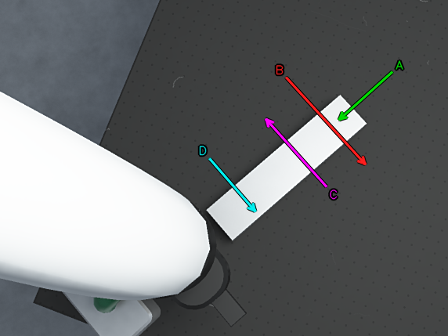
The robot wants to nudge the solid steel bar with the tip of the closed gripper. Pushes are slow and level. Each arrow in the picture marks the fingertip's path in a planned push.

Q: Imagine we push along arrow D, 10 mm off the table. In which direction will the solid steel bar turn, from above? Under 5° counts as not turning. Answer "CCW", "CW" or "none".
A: CCW
